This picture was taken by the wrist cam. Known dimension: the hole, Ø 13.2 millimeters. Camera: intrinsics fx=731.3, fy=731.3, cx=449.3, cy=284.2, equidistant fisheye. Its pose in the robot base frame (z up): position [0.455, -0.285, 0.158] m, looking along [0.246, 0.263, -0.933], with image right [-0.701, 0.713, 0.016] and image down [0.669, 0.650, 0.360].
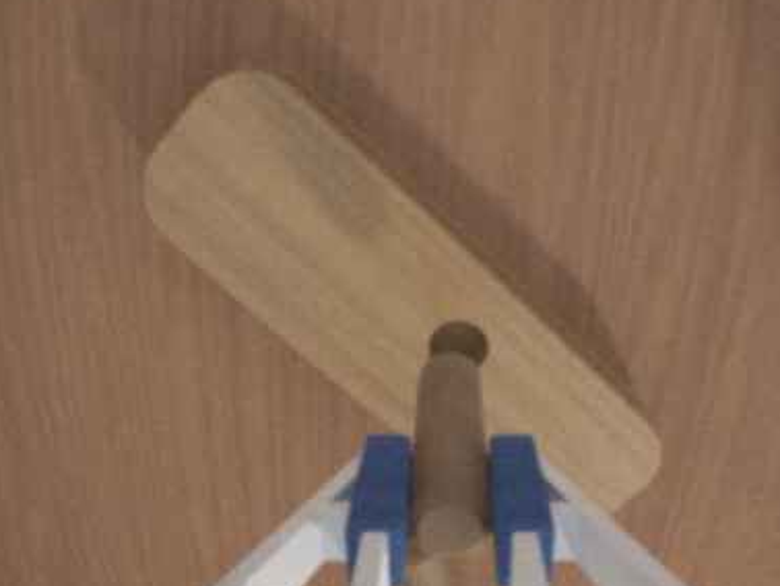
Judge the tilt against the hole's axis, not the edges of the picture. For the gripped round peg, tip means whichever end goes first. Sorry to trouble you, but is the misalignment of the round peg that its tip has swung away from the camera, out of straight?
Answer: Yes
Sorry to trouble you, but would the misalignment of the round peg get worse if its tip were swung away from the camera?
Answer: Yes
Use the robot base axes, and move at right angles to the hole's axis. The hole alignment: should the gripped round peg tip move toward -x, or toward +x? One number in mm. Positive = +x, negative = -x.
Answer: -1
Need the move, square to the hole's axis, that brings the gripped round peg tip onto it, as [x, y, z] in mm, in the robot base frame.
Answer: [-0.8, 2.1, 0.0]
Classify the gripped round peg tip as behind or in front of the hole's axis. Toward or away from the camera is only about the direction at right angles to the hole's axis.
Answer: in front
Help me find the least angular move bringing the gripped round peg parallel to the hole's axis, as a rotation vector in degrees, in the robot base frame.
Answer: [-2, 0, 0]
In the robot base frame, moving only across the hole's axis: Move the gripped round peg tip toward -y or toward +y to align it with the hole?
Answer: +y
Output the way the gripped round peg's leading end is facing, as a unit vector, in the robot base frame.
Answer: [0.01, 0.03, -1.00]
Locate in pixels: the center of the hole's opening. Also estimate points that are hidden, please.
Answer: (458, 348)
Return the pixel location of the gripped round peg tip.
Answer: (449, 377)
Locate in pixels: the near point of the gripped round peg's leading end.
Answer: (448, 356)
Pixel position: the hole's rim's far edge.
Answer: (459, 375)
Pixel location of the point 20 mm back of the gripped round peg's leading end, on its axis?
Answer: (449, 430)
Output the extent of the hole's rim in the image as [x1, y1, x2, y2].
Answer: [427, 320, 488, 375]
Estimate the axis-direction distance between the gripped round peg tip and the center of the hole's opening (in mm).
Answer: 15
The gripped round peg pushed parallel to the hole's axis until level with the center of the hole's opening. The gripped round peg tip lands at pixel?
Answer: (448, 344)
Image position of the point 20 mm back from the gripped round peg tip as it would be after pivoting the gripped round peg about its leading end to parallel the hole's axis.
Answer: (451, 432)
